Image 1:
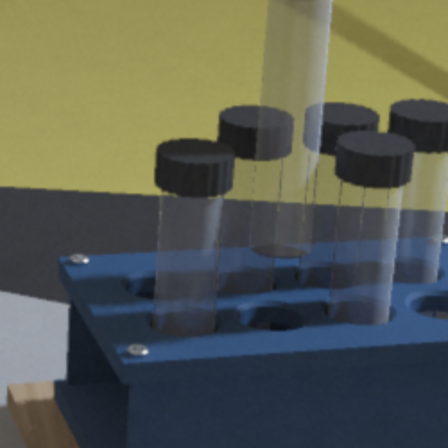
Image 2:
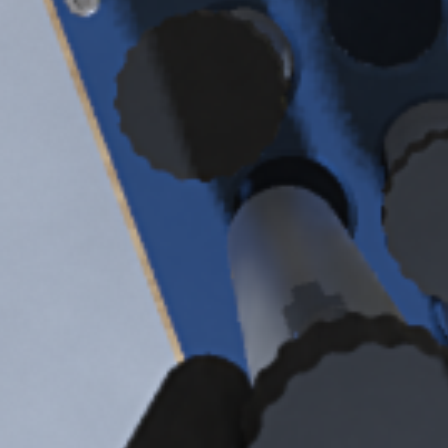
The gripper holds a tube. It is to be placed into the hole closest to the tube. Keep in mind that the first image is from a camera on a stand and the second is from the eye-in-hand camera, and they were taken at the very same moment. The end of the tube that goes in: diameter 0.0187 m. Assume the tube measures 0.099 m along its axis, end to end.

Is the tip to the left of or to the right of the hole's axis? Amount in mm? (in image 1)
right, 0.4 mm
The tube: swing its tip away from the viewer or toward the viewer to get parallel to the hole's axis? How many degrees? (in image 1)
away, 8°
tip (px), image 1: [279, 251]
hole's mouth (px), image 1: [272, 315]
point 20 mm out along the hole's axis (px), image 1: [277, 255]
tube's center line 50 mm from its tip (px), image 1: [292, 88]
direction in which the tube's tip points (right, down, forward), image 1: [-0.06, 0.96, 0.29]
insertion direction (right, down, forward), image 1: [-0.05, 0.91, 0.41]
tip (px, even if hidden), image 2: [284, 242]
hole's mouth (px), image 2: [290, 215]
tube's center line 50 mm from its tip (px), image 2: [318, 326]
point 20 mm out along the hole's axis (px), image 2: [284, 238]
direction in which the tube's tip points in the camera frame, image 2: [-0.13, 0.02, 0.99]
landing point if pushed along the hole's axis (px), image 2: [290, 217]
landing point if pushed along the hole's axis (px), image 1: [273, 315]
